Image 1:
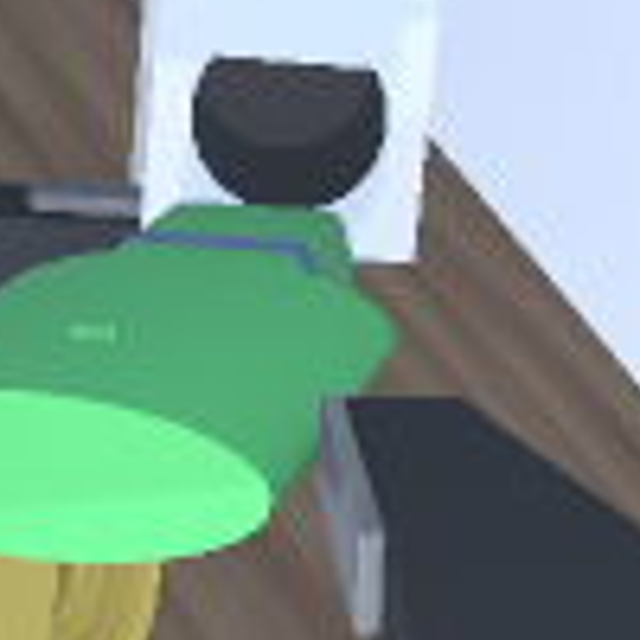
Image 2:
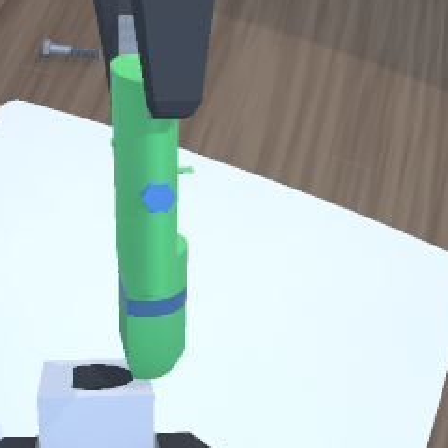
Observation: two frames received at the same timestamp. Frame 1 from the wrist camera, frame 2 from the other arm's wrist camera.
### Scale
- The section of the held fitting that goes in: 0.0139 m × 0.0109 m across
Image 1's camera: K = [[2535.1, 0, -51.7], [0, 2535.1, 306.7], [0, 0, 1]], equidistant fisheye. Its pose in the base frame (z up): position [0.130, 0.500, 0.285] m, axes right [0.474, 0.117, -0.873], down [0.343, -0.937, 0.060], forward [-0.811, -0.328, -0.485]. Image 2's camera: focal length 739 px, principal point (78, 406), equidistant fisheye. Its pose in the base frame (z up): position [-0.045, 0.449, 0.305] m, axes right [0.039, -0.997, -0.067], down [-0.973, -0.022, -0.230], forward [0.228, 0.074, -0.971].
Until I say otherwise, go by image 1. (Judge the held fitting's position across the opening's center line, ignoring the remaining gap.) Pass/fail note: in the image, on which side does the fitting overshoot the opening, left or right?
Left
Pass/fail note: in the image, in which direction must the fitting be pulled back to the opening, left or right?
Right
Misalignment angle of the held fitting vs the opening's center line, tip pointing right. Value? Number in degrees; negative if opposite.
+15
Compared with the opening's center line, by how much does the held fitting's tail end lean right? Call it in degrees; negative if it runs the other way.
-15
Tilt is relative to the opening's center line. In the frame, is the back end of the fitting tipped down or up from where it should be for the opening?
up
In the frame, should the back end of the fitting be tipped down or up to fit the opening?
down
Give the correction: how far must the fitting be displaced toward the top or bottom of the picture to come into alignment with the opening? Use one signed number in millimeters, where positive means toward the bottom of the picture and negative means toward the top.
-9.1 mm
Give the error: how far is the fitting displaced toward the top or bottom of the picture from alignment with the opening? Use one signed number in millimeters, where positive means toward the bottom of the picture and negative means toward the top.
+9.1 mm
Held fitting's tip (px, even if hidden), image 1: (269, 248)
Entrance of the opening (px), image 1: (289, 118)
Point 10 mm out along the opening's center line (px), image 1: (292, 150)
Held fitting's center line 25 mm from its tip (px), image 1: (173, 339)
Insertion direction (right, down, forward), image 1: [0.11, -0.29, 0.95]
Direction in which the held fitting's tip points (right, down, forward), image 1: [0.36, -0.25, 0.90]
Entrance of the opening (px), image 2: (95, 376)
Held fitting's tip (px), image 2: (145, 363)
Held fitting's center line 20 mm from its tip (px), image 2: (145, 262)
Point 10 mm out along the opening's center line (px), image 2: (93, 323)
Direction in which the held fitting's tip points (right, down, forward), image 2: [0.05, 0.80, 0.59]
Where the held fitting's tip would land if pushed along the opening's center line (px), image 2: (145, 376)
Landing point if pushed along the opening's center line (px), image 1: (268, 239)
